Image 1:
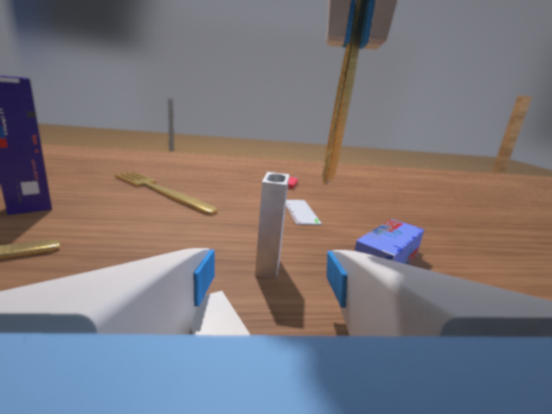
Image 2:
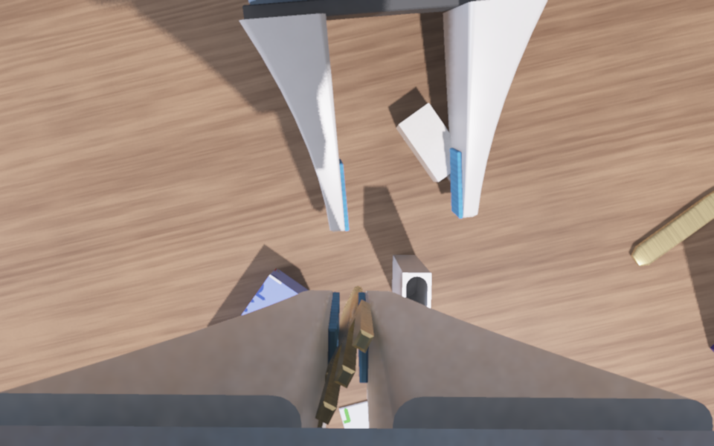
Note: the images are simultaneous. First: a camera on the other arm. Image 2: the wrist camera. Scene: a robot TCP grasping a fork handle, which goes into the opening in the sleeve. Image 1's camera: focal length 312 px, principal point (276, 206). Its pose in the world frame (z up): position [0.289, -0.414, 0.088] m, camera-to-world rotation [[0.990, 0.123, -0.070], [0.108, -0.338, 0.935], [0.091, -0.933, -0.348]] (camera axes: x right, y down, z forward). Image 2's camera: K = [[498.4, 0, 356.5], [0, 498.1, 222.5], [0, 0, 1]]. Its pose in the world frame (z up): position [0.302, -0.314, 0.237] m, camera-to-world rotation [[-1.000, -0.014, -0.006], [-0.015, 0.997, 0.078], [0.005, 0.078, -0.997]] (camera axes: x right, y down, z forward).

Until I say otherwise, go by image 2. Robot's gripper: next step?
Tilt the fork handle's back end 7.2° down in the image, pivoting on its leading end. Roll it 26.6° counterclockwise, as seen from its back end. Shift the fork handle 24.1 mm right. Then guide it straight in.
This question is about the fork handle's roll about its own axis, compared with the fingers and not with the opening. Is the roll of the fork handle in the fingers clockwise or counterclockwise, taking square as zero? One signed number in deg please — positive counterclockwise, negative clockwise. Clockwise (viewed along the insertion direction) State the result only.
-26.7
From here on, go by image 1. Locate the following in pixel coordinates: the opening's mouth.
(276, 177)
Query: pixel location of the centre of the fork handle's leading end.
(327, 182)
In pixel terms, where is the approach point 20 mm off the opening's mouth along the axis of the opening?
(280, 135)
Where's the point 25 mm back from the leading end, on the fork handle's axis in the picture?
(337, 129)
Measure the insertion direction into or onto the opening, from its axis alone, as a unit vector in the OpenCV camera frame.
[-0.09, 0.93, 0.35]
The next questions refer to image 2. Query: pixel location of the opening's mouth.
(416, 296)
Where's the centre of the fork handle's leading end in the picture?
(353, 298)
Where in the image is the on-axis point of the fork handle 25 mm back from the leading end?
(352, 306)
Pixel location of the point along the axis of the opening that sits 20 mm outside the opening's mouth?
(423, 309)
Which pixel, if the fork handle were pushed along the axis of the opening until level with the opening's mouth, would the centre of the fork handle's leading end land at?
(353, 298)
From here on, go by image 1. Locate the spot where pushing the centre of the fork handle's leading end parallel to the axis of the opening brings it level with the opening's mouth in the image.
(327, 183)
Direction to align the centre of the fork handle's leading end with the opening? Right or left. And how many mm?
24.1 mm left
